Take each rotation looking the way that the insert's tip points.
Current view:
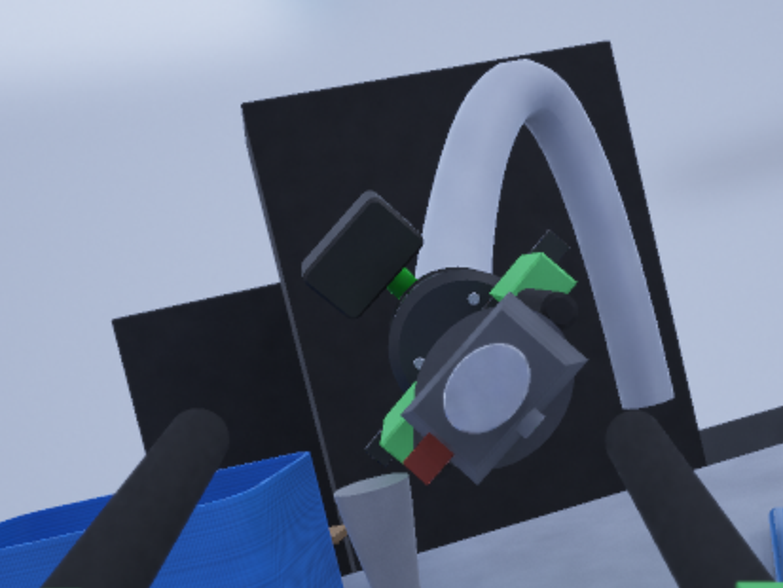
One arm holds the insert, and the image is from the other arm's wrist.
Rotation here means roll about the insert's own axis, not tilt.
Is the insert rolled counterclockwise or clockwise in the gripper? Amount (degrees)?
Counterclockwise, 1 degree
